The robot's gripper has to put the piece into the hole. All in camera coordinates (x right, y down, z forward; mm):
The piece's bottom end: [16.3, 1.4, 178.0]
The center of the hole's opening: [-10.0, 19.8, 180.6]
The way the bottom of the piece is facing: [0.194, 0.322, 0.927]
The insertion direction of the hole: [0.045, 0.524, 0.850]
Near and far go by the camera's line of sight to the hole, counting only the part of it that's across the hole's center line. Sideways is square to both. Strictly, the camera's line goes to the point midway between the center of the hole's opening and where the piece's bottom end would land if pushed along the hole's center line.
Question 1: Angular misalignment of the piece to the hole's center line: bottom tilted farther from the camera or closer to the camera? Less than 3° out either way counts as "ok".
Farther

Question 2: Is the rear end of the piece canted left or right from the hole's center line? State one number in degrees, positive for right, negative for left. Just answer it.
-9

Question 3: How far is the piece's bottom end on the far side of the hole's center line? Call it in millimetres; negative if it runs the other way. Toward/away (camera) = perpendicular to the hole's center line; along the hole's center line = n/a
13.0

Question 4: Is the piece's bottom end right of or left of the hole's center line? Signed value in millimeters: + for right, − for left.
27.5
